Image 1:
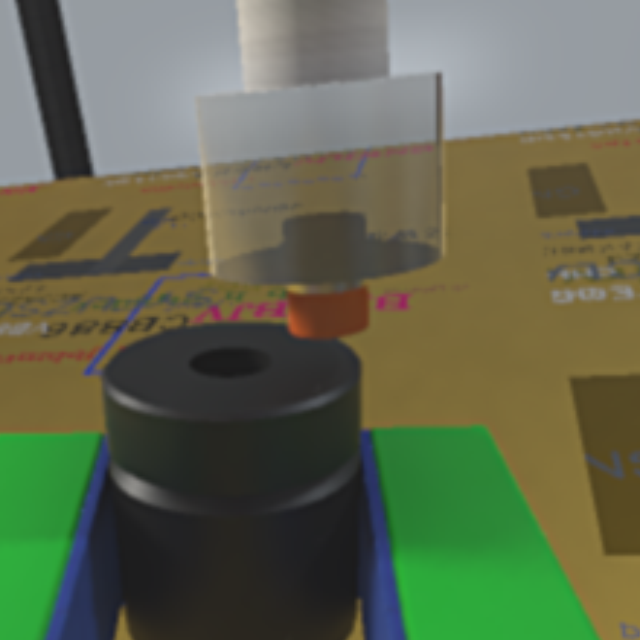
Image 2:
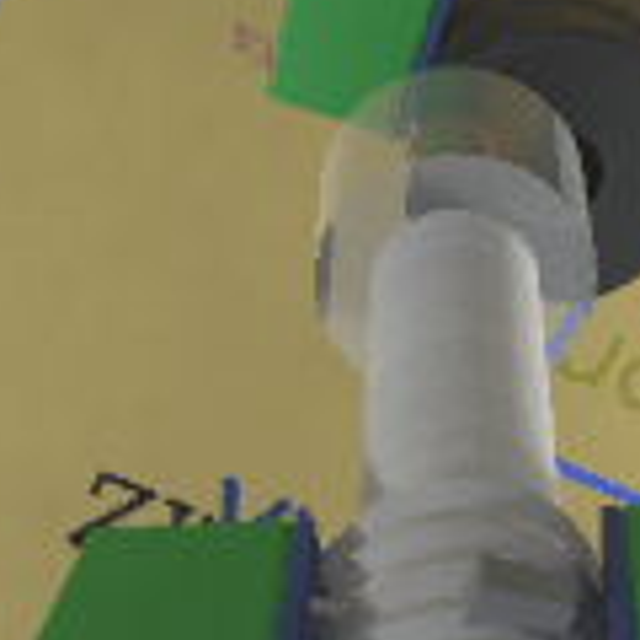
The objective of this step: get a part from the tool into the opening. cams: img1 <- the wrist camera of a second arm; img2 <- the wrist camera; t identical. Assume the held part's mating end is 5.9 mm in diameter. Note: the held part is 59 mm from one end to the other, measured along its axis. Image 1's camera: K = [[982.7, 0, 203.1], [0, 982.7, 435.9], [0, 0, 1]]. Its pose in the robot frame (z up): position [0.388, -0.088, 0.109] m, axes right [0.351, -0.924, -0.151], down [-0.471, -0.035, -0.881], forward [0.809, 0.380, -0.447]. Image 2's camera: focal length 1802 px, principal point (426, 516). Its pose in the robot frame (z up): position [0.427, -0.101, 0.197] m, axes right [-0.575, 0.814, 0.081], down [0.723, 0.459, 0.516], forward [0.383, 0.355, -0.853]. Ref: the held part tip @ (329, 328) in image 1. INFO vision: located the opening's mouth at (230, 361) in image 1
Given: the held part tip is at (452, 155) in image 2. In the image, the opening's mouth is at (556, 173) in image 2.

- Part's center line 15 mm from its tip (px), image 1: (318, 116)
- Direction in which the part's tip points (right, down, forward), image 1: [0.10, 0.93, 0.34]
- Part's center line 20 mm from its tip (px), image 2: (455, 309)
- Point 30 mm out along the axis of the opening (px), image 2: (576, 373)
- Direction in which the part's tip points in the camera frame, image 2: [0.00, -0.60, 0.80]
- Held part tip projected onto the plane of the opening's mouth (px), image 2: (452, 143)
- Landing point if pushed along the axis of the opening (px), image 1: (329, 358)

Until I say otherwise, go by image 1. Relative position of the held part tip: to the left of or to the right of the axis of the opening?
Right

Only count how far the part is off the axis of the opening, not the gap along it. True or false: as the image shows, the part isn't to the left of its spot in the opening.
True

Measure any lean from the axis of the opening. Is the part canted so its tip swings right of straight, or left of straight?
Right

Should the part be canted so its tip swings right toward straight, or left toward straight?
Left

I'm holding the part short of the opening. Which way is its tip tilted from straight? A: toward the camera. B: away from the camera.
A

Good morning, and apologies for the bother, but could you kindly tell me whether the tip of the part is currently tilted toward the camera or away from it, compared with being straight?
Toward

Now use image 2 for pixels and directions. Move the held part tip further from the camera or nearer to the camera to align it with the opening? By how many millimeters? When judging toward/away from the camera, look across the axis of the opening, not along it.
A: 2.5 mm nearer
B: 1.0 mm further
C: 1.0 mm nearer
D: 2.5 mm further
D

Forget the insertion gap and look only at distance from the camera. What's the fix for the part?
Move it away from the camera.
